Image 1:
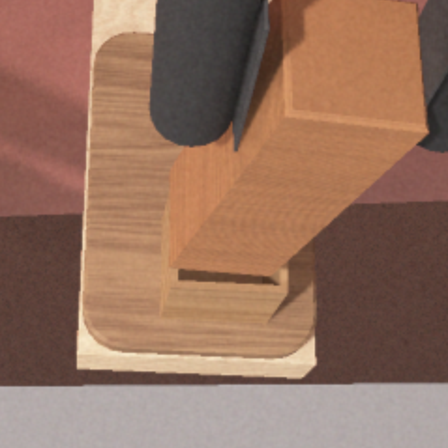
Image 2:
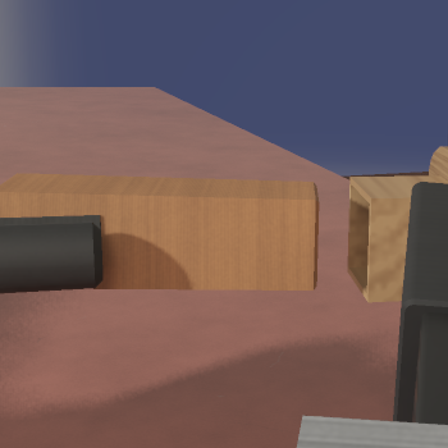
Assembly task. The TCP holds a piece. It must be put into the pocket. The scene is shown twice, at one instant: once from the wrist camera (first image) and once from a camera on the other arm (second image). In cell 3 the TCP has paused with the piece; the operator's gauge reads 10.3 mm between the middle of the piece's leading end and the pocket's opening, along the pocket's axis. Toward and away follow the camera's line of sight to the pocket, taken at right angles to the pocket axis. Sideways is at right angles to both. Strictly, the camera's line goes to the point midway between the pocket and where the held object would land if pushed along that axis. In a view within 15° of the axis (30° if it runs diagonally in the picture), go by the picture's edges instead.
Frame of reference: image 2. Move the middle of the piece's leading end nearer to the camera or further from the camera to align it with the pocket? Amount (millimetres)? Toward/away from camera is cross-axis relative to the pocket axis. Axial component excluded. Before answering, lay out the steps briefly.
Image 2: tip at (316,234), pocket at (358,237)
Image 1: tip at (218,224), pocket at (229,235)
Let g be the gap along the axis, d the offset away from image 2's camera, and s the offset downward in image 2
s ≈ -0.9 mm
In image 2 it looks 9.3 mm out along the axis: 0.98 g + 0.2 d = 9.3
In image 1 it looks -2.7 mm across the axis (right is positive): 0.79 d - 0.61 s = -2.7
Solving: g = 10.3 mm, d = -4.1 mm
Answer: Further, 4.1 mm
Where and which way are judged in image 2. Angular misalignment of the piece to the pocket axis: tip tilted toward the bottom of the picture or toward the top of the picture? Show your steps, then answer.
Tip at (316,234)
30 mm back along its center line: (177,231)
If it were straight, that would be at (177,237)
The difference has a component of 6.0 px toward the top of the picture
At about 4.62 px/mm, that's 6.0 / 4.62 = 1.3 mm
Its back end leans asin(1.3 / 30) = 2° that way, so its tip points toward the bottom of the picture
Answer: Down
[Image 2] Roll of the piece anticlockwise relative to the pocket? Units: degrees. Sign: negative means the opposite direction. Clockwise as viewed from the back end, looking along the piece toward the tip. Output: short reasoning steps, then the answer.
Across its tip, its midline runs from (315,274) to (317,193)
Matched to the pocket, that would run from (315,274) to (317,194)
So it's rolled about 1° anticlockwise
Answer: +1
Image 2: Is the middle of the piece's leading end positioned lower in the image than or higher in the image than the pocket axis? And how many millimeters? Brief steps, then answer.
Tip at (316,234), pocket at (358,237)
Gap along the axis ≈ 10.3 mm
Pushed straight in, it lands at (362,233)
Its miss has a component of 3.9 px toward the top of the picture
Scale that way ≈ 4.35 px/mm
Offset = 3.9 / 4.35 = 0.9 mm
Answer: Higher, 0.9 mm
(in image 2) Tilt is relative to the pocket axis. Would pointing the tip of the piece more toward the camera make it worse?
Yes
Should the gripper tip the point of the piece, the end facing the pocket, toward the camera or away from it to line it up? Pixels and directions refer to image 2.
Away from it
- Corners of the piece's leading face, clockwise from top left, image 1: (172,176), (263,185), (265,273), (172,265)
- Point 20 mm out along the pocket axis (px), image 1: (246,197)
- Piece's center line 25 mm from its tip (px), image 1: (259,174)
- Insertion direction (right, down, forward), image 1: [-0.06, 0.32, 0.95]
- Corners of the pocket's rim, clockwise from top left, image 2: (351,184), (369,203), (366,293), (348,267)
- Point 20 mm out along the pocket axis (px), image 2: (271,239)
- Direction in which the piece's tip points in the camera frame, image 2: [0.98, 0.02, 0.20]
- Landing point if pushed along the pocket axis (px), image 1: (211,243)
